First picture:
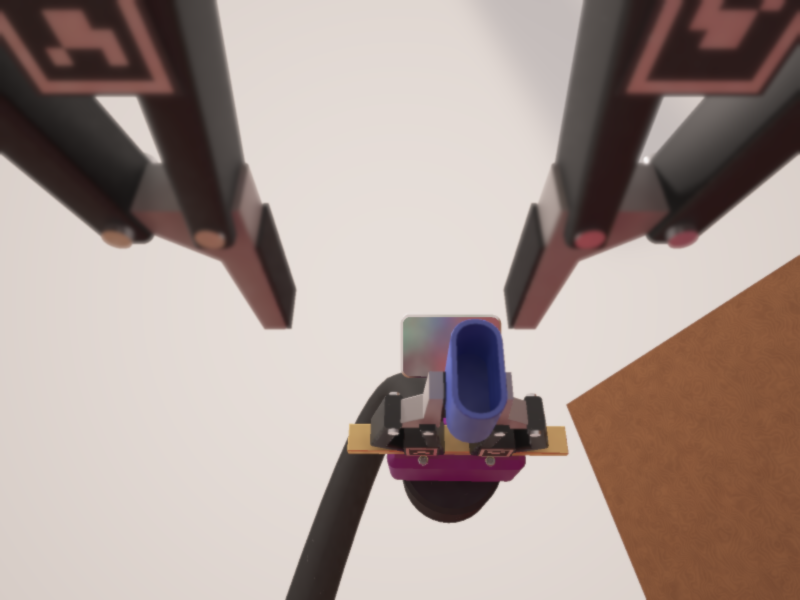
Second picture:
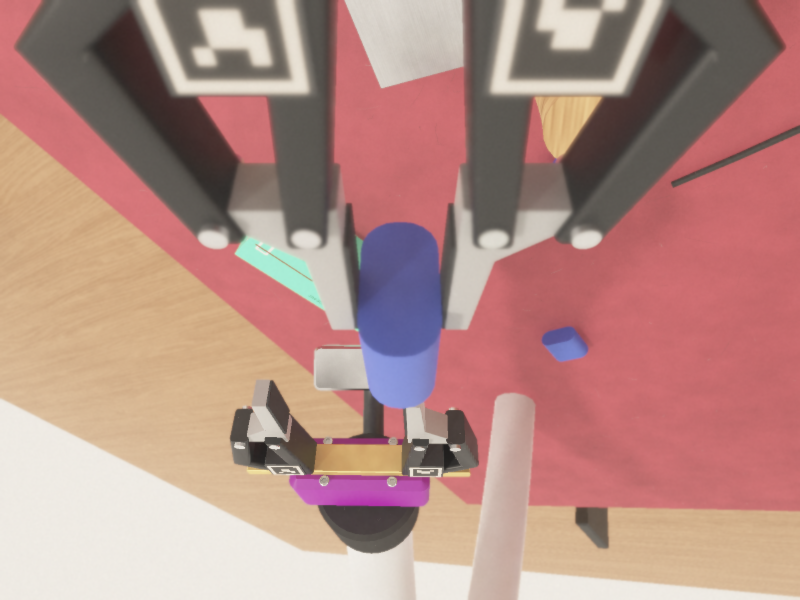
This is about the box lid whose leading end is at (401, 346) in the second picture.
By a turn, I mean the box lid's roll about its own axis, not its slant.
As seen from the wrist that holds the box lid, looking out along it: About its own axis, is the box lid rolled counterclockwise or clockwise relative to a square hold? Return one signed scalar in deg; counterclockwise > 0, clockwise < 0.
0
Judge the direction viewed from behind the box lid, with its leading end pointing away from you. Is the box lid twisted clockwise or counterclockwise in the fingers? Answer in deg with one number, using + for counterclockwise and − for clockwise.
0
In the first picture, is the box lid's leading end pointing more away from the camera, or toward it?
toward
